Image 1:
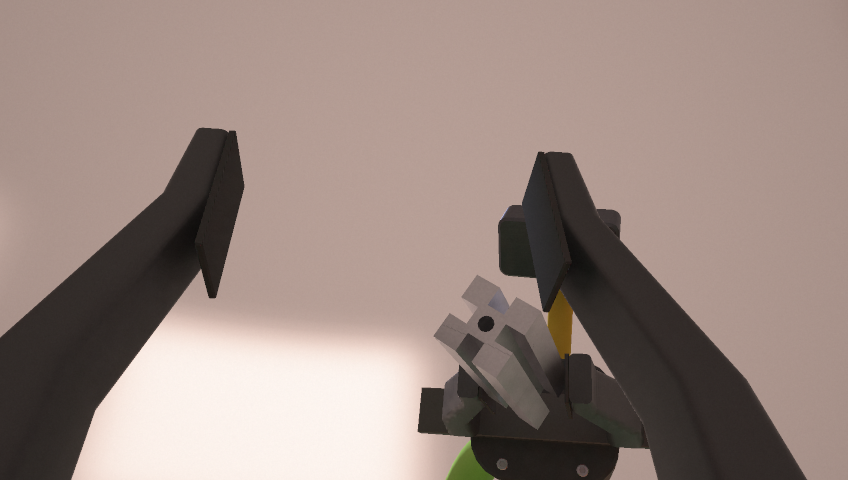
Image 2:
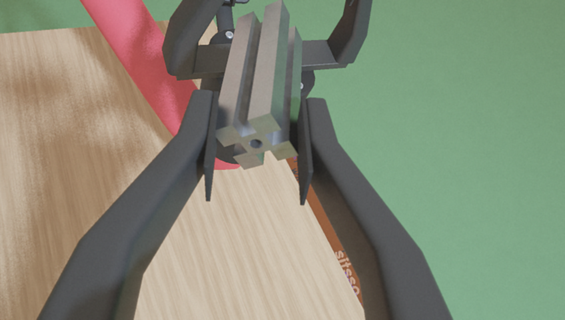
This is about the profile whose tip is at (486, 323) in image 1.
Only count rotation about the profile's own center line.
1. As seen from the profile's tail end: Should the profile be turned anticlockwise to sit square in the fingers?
no

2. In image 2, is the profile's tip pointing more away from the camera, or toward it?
away
